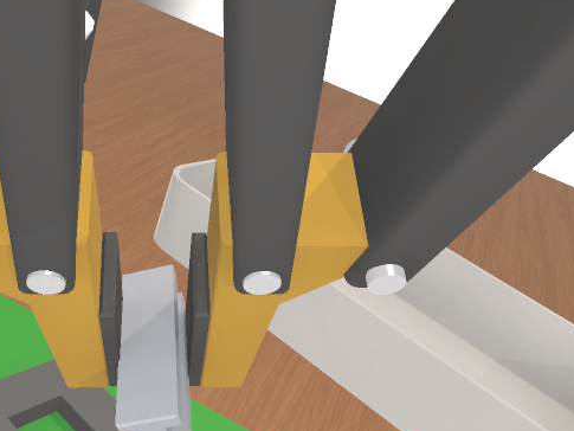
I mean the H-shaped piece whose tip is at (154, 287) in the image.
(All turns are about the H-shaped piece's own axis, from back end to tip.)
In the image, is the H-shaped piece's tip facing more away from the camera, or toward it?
Away

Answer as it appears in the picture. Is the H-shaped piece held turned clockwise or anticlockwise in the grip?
Anticlockwise

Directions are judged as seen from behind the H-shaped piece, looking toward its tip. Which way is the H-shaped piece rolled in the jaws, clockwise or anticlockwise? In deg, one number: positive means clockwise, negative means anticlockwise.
-15

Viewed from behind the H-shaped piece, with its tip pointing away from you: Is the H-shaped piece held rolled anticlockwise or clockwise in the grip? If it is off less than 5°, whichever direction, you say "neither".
Anticlockwise
